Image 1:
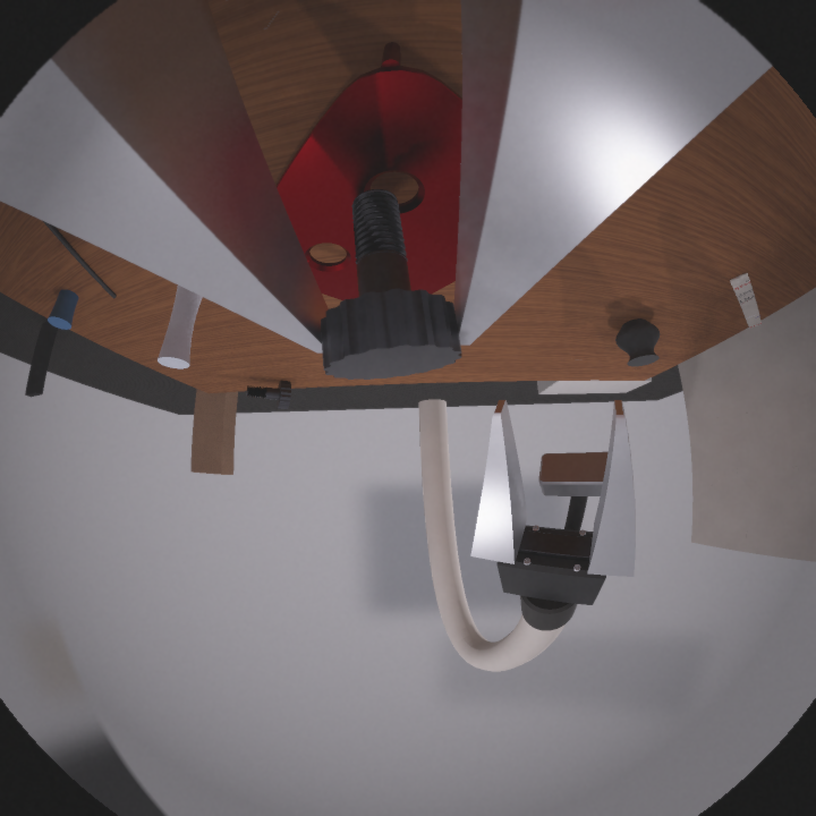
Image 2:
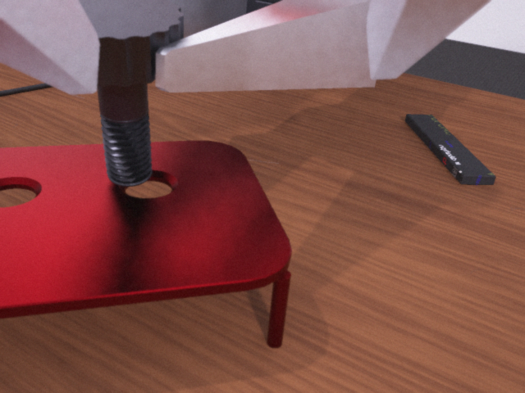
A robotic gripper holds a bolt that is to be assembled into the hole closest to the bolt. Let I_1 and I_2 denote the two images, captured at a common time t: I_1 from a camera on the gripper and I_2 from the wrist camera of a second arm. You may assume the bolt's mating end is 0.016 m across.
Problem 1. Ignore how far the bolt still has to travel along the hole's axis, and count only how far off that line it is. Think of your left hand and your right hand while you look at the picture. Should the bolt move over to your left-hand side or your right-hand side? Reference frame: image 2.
It should move over to the right-hand side.
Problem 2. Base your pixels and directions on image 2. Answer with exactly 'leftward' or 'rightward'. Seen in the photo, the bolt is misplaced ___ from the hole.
leftward
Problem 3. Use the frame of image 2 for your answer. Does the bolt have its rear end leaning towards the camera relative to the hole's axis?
yes
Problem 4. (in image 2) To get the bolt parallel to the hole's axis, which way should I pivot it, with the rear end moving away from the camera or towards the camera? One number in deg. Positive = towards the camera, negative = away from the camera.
-9
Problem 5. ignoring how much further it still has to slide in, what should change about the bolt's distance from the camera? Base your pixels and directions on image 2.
make it closer
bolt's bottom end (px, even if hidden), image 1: [375, 203]
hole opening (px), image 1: [394, 193]
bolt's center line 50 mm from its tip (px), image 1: [389, 336]
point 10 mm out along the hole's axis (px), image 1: [394, 211]
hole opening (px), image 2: [148, 183]
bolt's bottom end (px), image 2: [129, 174]
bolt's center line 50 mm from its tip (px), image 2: [118, 40]
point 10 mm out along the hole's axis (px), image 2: [147, 158]
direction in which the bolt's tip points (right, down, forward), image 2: [-0.08, 0.78, 0.62]
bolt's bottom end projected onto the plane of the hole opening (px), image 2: [130, 179]
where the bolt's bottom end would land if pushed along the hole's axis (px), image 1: [375, 199]
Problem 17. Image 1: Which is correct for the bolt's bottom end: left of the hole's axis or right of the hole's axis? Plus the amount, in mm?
left, 6.5 mm
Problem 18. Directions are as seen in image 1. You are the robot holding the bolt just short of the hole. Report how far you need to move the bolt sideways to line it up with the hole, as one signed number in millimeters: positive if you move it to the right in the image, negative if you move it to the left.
+6.5 mm
